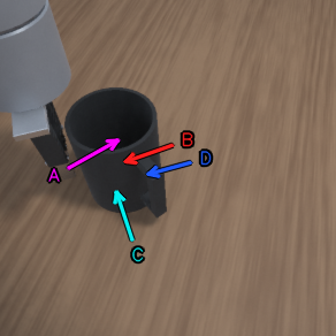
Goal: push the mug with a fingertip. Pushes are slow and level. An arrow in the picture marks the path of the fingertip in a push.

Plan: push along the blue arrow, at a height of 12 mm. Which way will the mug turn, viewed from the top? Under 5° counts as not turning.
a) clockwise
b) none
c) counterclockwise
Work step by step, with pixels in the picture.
The push goes from [190, 162] to [148, 174].
In the picture, it goes mostly left.
The center of mass is at [124, 161]. Projected to the push's height, it's at [128, 179].
The push's line passes through the center of mass.
Pushing left, through the center of mass, slides it with almost no turn.
Answer: b
